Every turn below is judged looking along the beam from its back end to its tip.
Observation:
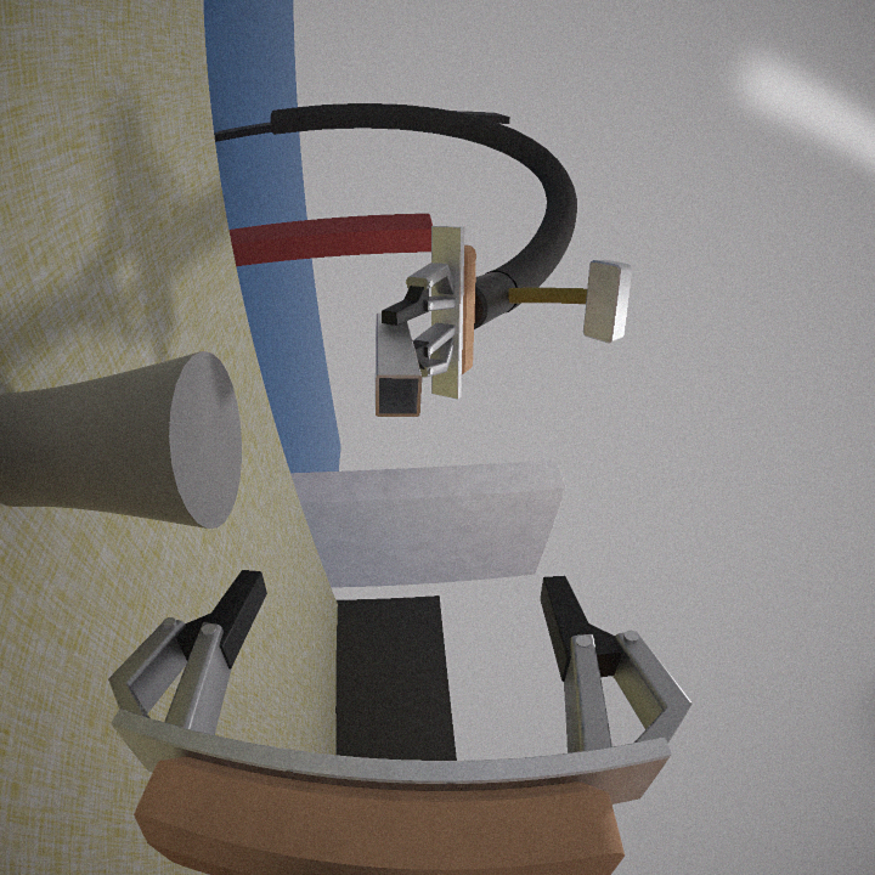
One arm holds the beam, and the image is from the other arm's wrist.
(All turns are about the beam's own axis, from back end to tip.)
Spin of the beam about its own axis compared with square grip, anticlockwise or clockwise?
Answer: Anticlockwise
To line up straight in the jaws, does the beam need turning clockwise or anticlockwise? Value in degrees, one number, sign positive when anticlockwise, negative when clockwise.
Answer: -3.9
